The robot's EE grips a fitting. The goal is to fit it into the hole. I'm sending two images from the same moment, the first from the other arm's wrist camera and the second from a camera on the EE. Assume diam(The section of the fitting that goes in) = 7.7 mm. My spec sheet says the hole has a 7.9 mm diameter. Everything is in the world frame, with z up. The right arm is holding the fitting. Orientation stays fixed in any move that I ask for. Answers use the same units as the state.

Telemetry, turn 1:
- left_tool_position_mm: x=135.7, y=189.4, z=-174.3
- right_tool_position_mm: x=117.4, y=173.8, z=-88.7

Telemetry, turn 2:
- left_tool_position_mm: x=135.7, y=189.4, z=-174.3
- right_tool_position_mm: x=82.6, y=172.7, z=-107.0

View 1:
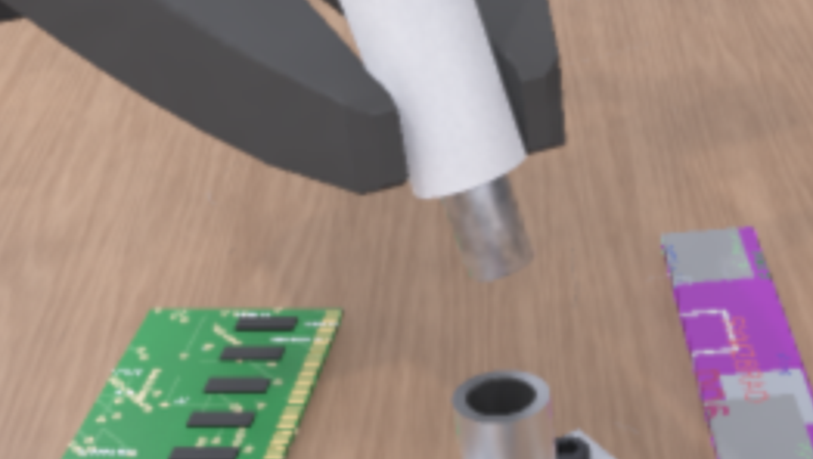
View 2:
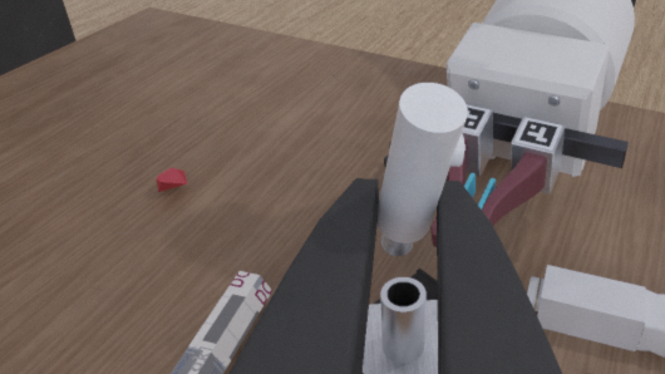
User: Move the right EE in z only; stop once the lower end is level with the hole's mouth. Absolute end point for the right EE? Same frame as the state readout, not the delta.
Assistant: x=82.6, y=172.7, z=-123.3
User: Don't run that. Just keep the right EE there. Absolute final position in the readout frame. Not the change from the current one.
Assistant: x=82.6, y=172.7, z=-107.0
